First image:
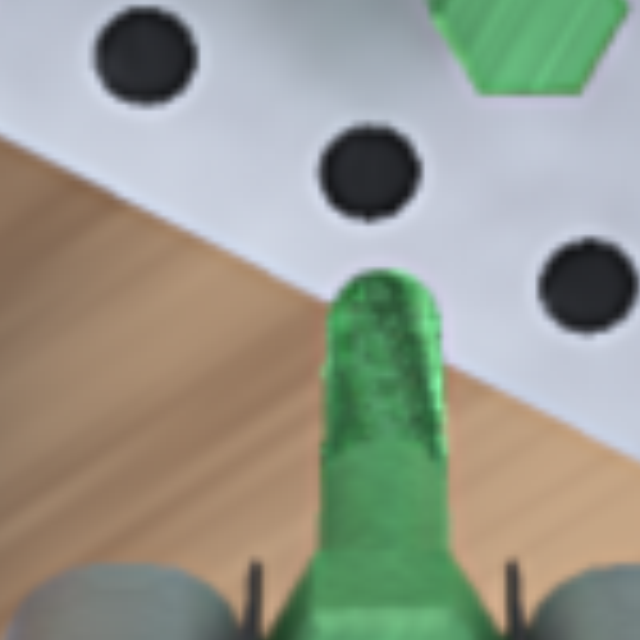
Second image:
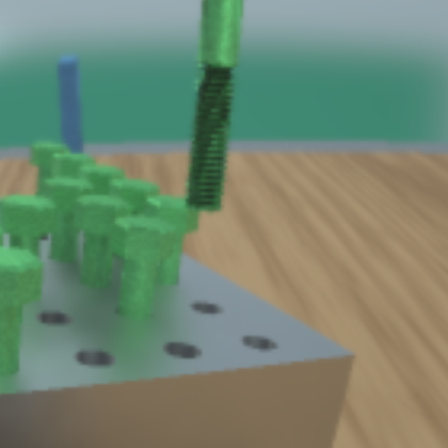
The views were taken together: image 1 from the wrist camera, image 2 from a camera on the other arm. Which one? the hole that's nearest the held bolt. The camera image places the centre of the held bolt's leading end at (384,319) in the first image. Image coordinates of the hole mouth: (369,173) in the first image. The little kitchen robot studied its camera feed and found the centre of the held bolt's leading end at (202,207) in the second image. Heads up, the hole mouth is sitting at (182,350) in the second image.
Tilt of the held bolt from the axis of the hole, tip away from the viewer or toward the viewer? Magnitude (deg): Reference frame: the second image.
away, 2°
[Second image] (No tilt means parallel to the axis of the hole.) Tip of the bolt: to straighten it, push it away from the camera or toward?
Toward
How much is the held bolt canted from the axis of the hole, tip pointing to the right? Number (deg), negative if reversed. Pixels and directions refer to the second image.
1
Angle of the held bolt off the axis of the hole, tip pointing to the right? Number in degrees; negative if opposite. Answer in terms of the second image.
1
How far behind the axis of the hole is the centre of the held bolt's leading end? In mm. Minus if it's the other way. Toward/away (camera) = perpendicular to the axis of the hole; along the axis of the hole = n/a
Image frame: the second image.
0.0
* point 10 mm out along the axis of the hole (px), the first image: (373,216)
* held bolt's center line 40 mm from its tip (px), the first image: (384,588)
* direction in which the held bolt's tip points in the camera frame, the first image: [0.00, -0.23, 0.97]
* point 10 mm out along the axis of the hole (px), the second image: (188,305)
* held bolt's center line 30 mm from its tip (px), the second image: (218,55)
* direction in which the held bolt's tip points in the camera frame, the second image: [-0.06, 0.92, 0.38]
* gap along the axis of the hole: 30.5 mm
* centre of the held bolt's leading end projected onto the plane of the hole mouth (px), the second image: (182,350)
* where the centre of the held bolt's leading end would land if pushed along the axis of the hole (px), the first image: (370,173)
